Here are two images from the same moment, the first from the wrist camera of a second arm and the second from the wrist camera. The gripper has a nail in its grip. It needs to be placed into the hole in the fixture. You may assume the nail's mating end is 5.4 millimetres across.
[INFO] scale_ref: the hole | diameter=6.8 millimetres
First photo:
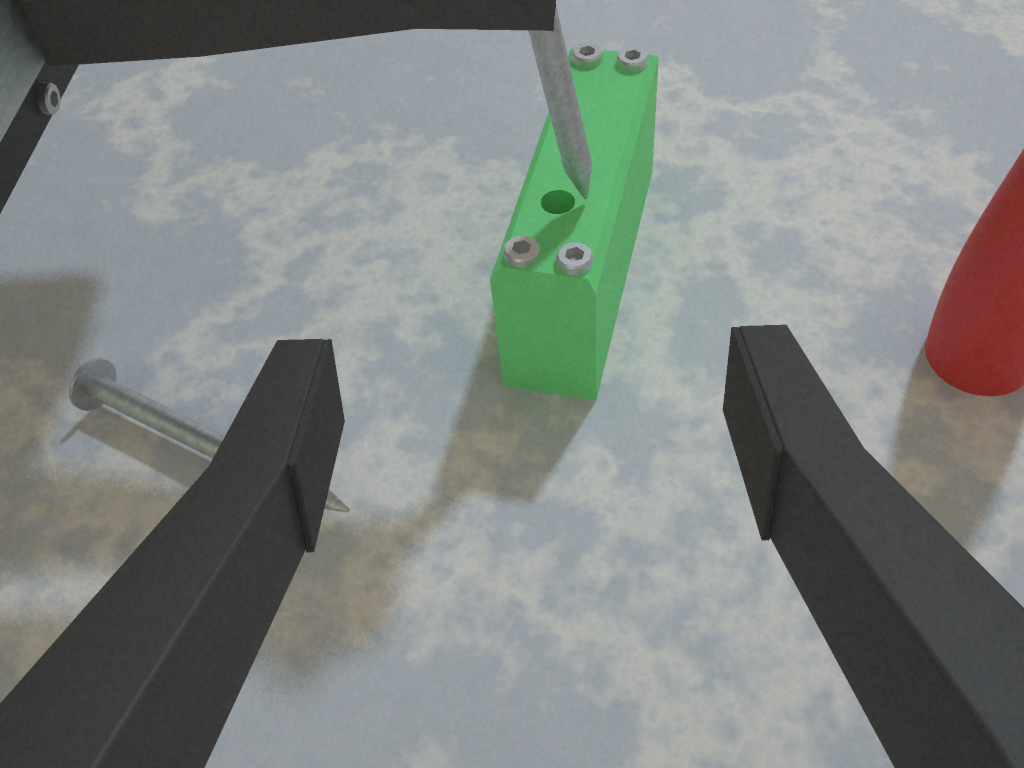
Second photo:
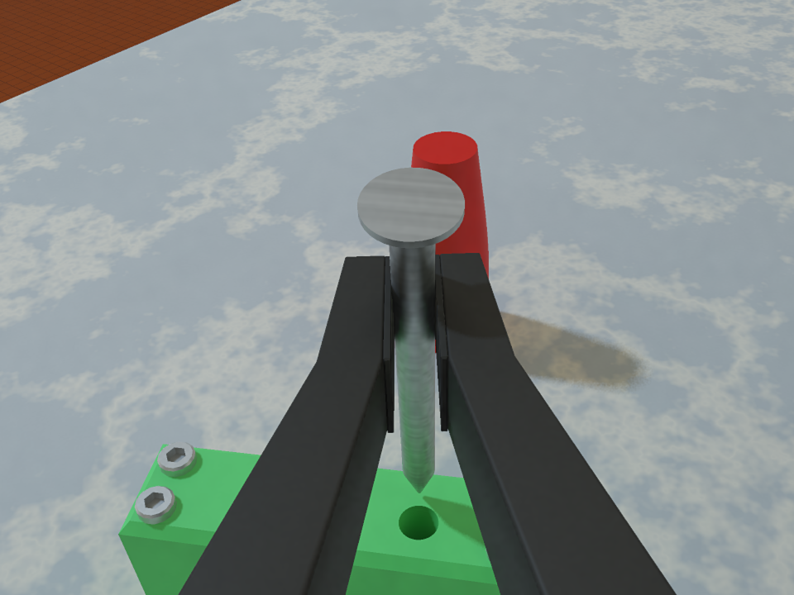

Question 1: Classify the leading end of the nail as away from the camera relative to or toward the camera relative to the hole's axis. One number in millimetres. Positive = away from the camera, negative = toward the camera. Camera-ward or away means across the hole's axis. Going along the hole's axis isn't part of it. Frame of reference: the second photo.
5.5
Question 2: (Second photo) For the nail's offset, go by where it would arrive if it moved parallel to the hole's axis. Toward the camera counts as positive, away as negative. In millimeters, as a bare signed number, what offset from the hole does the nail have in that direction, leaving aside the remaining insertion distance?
-5.5
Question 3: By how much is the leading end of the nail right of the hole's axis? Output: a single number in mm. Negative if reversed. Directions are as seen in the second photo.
0.4
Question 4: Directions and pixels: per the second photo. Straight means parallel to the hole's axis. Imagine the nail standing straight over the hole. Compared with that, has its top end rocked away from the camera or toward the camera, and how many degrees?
Toward the camera, 9.5 degrees.
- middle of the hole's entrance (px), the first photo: [557, 201]
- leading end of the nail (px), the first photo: [585, 197]
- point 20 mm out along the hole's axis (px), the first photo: [553, 119]
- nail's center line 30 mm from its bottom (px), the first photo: [554, 69]
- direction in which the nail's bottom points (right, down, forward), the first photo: [0.23, 0.58, 0.78]
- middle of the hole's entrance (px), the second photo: [418, 522]
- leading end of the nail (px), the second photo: [419, 491]
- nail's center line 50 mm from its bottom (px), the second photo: [413, 307]
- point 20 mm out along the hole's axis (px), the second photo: [415, 446]
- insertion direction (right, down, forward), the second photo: [0.04, 0.76, 0.65]
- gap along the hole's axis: 1.3 mm
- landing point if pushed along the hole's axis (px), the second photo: [419, 495]
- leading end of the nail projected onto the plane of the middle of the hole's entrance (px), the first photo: [585, 202]
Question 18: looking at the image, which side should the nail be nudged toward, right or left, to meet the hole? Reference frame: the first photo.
left
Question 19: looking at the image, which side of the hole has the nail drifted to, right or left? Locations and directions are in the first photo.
right
